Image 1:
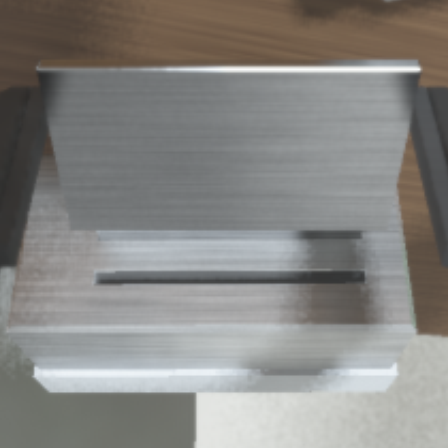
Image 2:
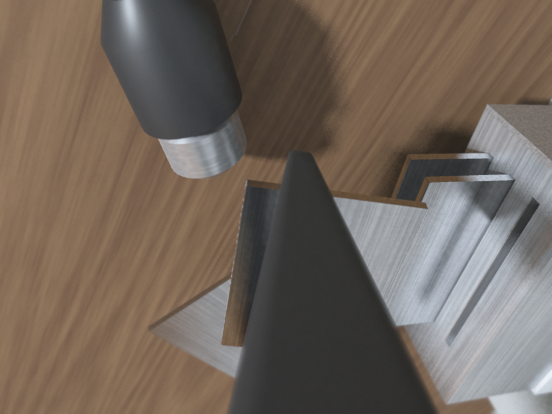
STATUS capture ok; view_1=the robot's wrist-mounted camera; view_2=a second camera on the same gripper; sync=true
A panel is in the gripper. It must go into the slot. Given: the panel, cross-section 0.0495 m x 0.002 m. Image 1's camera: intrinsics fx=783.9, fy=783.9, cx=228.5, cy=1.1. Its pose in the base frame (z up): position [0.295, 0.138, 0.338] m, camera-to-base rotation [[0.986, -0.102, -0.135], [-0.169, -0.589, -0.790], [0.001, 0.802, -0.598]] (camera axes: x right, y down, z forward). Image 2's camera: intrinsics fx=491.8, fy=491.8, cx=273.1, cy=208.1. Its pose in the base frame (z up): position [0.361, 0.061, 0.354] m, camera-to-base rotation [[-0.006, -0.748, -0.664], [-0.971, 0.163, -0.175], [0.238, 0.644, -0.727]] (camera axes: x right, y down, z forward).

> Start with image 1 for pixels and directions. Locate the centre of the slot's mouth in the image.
(230, 276)
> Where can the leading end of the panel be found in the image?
(229, 225)
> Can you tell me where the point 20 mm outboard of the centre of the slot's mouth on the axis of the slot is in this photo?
(228, 238)
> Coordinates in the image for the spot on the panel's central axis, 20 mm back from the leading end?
(229, 141)
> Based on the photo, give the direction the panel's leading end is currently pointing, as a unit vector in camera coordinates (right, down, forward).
[0.00, 0.77, 0.63]
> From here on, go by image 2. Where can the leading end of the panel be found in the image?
(388, 290)
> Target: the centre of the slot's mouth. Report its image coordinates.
(484, 281)
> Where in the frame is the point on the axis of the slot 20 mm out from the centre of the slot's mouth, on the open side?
(410, 289)
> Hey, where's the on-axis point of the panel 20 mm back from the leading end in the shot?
(300, 281)
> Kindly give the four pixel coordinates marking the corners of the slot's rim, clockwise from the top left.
(531, 197), (538, 204), (448, 347), (444, 340)
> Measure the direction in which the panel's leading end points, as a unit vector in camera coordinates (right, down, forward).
[0.99, 0.12, 0.10]
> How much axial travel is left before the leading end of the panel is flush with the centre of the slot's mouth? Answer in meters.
0.0257 m
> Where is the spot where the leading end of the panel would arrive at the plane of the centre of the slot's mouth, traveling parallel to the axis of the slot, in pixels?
(485, 281)
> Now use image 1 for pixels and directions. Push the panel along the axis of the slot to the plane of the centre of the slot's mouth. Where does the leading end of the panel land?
(230, 276)
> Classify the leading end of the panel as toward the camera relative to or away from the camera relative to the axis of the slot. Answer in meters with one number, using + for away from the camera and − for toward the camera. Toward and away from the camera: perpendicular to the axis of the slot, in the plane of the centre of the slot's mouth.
0.0000
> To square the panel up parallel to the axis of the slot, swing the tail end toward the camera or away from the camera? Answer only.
Toward
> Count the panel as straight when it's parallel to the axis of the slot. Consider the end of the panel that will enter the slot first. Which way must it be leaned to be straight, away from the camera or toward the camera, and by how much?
Away from the camera, 13.9°
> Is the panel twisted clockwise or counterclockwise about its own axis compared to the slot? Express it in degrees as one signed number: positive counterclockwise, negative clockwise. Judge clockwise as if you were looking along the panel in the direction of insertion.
0.0
